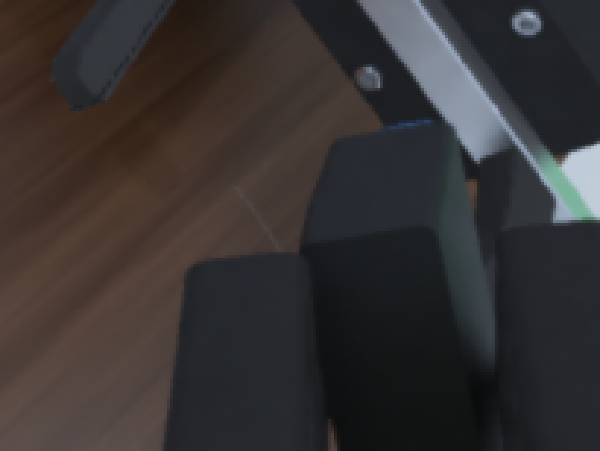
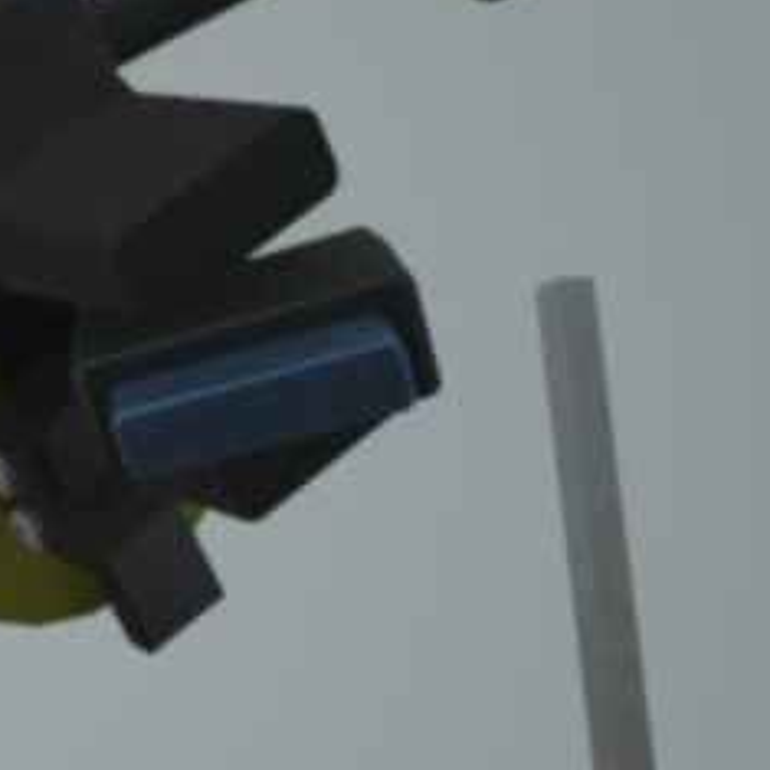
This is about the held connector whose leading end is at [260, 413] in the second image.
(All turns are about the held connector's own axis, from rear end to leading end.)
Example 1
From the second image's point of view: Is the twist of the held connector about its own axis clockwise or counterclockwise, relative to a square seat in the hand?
clockwise
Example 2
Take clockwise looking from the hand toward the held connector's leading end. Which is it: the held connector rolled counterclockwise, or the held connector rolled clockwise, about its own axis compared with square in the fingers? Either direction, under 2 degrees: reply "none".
counterclockwise
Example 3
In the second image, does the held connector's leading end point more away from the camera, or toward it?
toward
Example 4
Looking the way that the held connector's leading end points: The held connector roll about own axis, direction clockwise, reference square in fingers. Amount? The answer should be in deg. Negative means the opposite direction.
-7
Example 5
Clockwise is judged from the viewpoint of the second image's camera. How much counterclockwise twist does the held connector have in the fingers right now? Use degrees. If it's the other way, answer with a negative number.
-7
